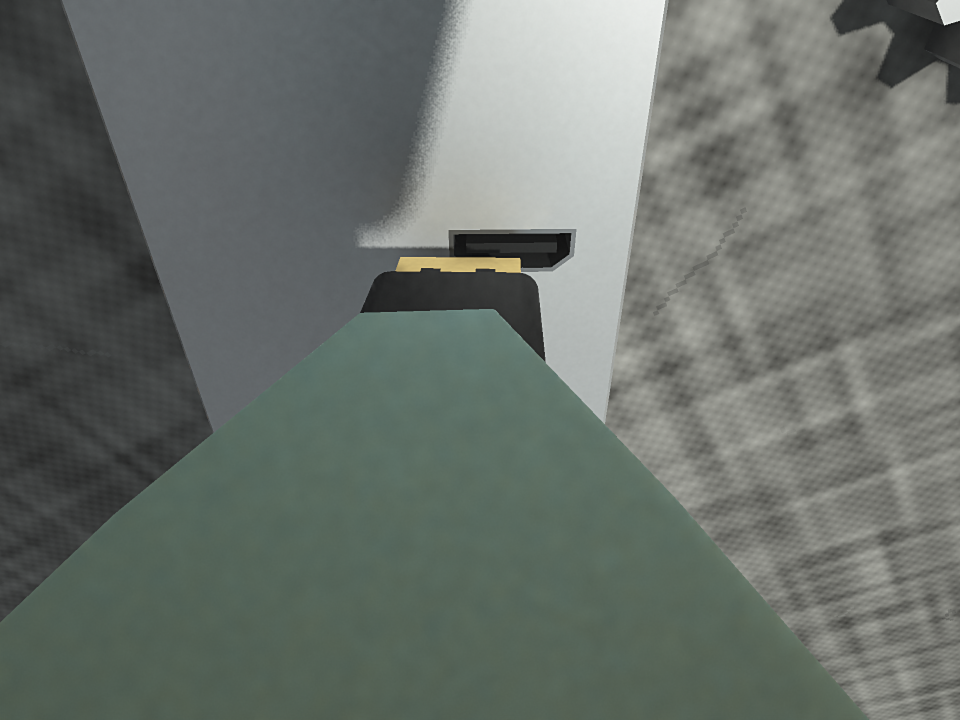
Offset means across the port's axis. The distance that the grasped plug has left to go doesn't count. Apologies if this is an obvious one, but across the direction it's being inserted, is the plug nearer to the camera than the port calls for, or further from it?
further

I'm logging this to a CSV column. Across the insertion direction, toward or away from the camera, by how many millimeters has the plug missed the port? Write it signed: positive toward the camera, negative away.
-0.8

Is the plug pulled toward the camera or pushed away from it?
pushed

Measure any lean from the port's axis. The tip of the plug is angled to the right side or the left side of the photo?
It is angled to the right side.

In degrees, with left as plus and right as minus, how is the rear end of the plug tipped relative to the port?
+2°

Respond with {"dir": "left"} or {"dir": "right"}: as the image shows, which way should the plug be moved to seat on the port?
{"dir": "right"}

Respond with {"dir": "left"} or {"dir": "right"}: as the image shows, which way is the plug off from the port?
{"dir": "left"}

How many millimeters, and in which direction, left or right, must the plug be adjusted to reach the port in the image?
6.3 mm, right

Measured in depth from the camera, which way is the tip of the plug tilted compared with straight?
Away from the camera
